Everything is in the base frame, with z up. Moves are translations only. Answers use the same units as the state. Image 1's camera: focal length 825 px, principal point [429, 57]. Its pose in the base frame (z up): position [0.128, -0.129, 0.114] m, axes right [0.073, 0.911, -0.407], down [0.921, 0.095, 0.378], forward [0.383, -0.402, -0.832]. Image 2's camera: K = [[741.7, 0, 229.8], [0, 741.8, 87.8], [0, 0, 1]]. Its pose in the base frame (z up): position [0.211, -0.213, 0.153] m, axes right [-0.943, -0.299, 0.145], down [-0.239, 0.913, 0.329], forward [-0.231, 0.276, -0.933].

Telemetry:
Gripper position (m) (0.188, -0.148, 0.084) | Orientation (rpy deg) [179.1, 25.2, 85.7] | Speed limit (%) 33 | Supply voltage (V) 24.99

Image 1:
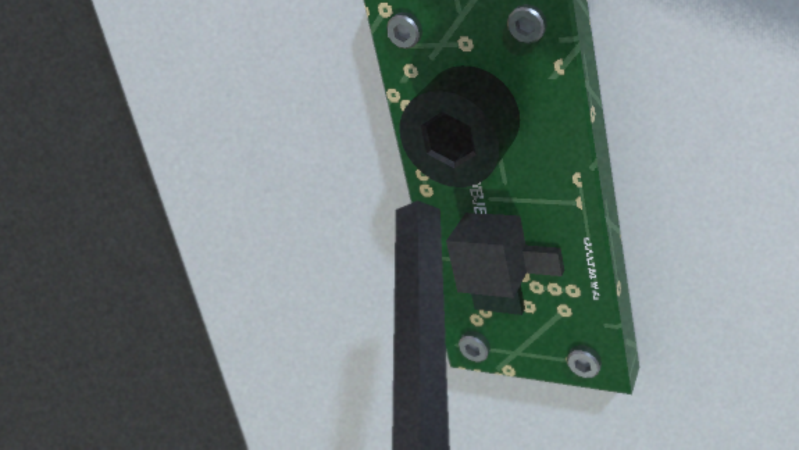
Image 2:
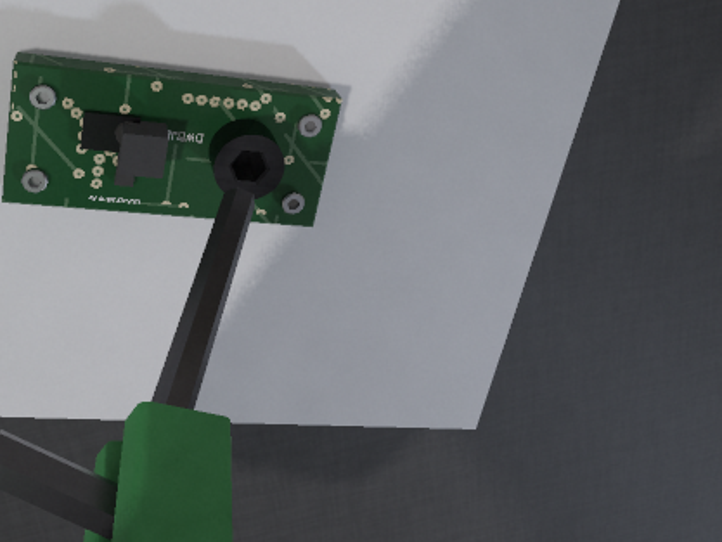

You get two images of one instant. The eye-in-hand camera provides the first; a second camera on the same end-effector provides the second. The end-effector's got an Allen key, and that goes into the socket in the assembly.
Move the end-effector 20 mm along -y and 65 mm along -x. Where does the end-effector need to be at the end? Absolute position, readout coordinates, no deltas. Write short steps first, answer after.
Now at (0.188, -0.148, 0.084)
Move by (-0.065, -0.020, 0.000)
x: 0.188 - 0.065 = 0.123
y: -0.148 - 0.020 = -0.168
z: 0.084 + 0.000 = 0.084
=> (0.123, -0.168, 0.084)
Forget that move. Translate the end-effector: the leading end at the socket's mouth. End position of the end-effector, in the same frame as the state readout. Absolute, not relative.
(0.185, -0.149, 0.073)
